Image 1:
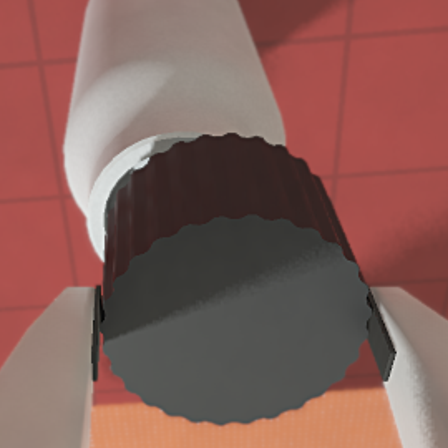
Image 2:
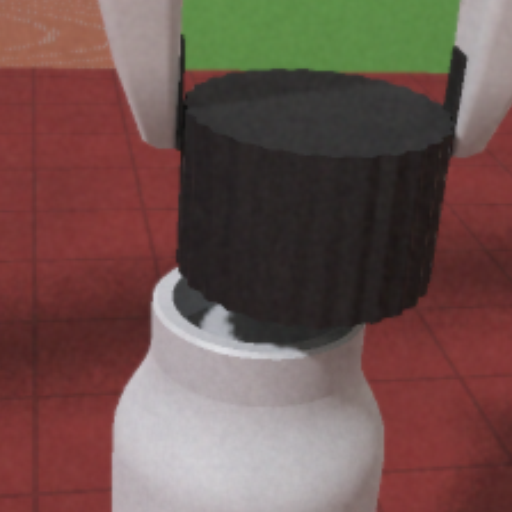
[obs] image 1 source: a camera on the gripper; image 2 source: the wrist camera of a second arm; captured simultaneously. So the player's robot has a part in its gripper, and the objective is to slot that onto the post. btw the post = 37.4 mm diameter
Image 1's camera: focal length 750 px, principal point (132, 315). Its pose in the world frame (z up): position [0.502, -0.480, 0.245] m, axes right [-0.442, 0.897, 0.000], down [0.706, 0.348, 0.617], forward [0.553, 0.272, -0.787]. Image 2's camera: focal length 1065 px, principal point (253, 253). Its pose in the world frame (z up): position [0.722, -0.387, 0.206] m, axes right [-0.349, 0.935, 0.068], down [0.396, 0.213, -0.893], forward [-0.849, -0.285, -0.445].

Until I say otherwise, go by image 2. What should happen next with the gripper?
Move the part 6.9 mm left and 1.2 mm to the near side. Then guide it straight on.
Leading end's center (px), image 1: (218, 239)
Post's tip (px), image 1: (180, 221)
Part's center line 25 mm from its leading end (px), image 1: (232, 319)
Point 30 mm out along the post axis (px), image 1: (189, 314)
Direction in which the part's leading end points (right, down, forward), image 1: [0.00, -0.61, 0.79]
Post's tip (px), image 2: (260, 298)
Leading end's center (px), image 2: (303, 264)
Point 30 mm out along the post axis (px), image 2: (273, 136)
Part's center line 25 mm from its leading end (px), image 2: (316, 126)
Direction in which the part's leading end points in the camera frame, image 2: [-0.07, 0.89, 0.44]
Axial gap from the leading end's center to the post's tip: 6.7 mm
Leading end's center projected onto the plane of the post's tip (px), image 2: (299, 298)
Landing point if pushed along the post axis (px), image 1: (215, 221)
